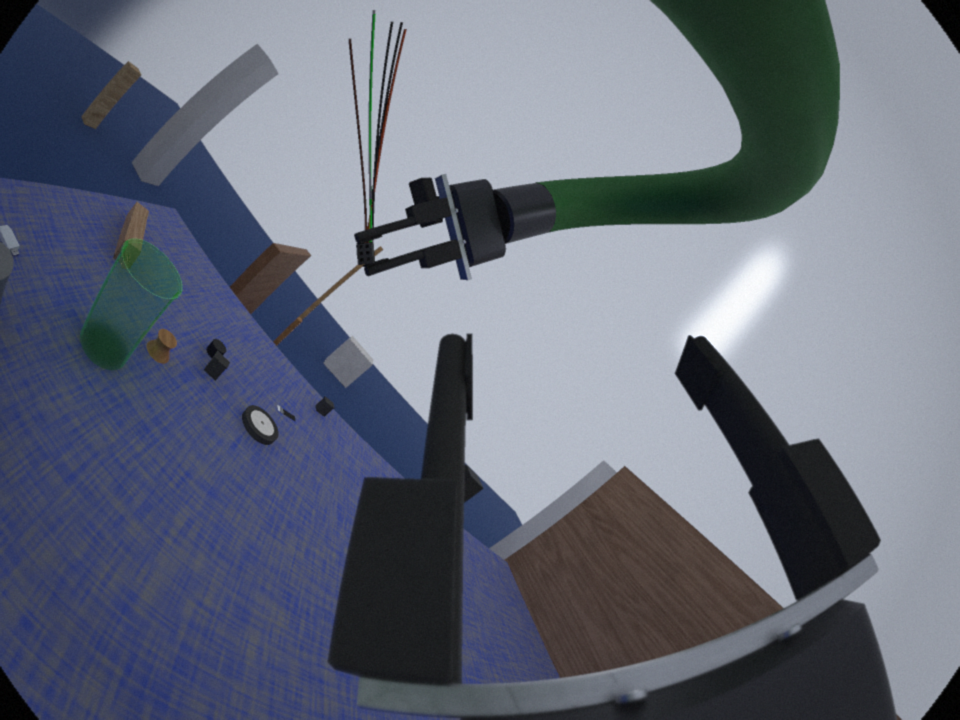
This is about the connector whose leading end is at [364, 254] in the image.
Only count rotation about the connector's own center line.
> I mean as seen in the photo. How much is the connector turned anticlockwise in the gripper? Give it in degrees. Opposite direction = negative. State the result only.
-11

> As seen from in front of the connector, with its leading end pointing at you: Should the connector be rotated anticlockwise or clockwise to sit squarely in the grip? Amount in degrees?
11 deg anticlockwise

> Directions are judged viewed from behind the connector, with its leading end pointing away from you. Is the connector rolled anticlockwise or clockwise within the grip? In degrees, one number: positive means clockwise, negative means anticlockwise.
-11

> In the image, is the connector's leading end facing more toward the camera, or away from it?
Toward

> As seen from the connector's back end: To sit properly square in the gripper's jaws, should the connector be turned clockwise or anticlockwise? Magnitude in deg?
11 deg clockwise
